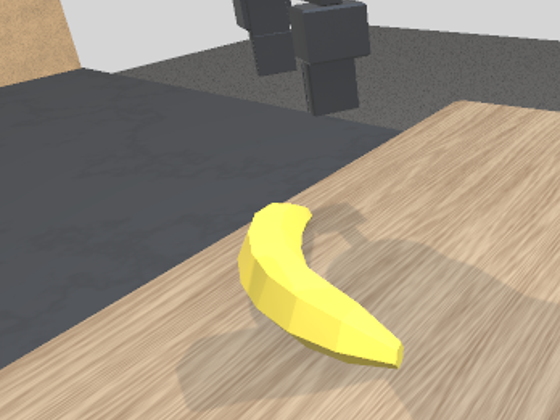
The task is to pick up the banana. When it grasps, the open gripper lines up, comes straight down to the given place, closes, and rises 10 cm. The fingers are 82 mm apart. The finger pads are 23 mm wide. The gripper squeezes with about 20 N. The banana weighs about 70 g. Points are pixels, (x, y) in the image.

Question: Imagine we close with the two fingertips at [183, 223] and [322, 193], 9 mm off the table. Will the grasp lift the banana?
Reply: No.
